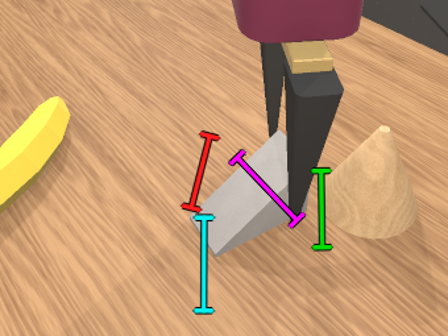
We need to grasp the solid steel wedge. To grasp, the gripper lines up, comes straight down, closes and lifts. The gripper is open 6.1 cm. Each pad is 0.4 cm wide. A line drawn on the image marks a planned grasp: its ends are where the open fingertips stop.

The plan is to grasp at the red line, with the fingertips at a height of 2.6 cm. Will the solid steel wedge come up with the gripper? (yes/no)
no
